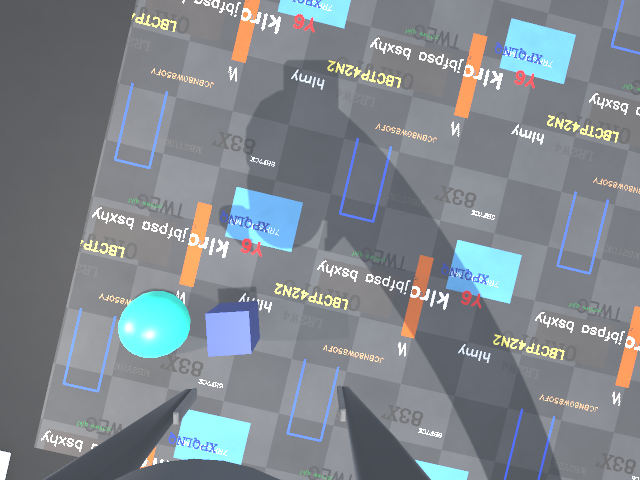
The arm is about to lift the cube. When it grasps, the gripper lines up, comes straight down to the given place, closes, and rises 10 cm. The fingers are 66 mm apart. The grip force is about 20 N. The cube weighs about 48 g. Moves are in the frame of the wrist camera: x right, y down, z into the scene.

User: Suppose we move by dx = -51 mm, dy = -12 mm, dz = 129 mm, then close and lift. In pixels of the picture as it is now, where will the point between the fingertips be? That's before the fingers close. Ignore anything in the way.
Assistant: (239, 304)

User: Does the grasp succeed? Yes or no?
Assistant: No
